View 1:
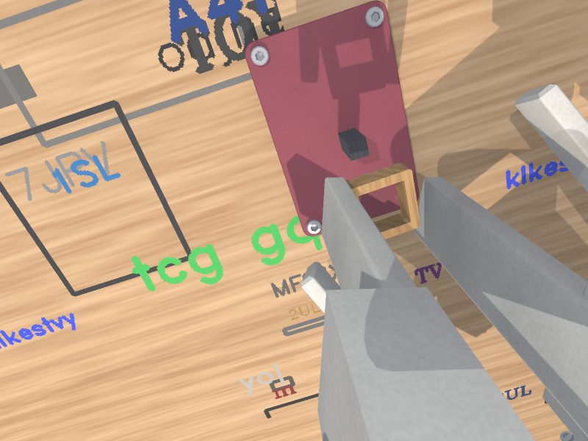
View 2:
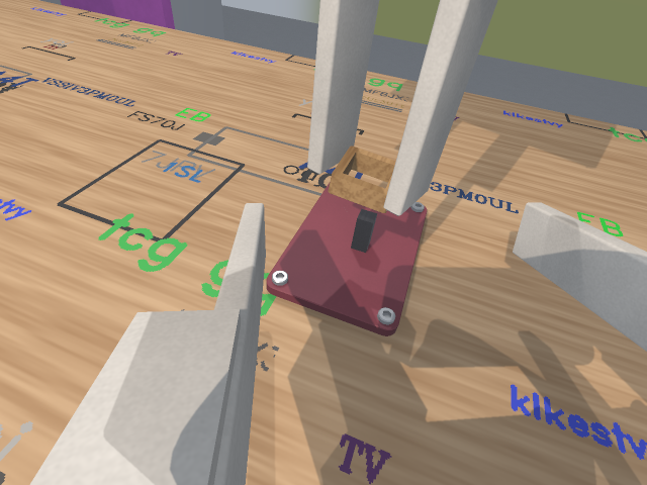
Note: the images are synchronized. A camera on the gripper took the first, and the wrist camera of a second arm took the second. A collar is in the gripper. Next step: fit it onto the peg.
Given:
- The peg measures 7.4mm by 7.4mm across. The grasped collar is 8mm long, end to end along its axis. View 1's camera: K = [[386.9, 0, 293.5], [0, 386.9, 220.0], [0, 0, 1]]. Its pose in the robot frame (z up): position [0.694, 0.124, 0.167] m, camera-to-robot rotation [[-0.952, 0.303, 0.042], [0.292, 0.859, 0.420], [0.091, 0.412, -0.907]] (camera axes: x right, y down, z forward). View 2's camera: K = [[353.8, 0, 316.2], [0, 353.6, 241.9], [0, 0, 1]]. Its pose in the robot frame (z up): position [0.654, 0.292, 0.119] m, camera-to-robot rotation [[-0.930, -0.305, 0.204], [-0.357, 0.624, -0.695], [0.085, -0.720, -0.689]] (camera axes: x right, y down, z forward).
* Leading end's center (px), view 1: (376, 200)
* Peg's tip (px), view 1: (358, 149)
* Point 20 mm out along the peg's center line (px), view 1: (372, 163)
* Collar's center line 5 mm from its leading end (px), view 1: (381, 206)
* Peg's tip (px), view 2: (367, 215)
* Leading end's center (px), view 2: (364, 187)
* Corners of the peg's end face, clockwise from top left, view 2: (361, 208), (377, 213), (373, 223), (356, 218)
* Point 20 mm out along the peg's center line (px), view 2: (376, 177)
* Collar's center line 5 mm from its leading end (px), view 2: (367, 176)
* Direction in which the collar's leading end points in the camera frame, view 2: [-0.15, 0.68, 0.72]
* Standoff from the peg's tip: 22.4 mm
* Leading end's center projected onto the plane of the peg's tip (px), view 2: (354, 231)
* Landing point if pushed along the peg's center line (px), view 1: (360, 180)
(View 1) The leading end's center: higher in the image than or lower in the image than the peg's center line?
Lower
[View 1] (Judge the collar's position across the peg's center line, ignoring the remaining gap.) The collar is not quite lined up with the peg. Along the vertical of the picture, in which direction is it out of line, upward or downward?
Downward
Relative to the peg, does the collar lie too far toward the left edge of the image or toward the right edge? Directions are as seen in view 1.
It lies too far toward the right edge.
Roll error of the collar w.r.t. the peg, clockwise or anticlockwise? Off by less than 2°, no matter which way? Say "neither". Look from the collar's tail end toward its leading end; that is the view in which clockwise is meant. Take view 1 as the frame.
neither
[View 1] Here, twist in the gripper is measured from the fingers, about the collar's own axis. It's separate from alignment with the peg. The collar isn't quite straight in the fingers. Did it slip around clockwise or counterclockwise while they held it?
It slipped around counterclockwise, 17.9 degrees.
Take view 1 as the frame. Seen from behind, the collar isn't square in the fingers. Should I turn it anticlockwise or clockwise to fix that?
clockwise
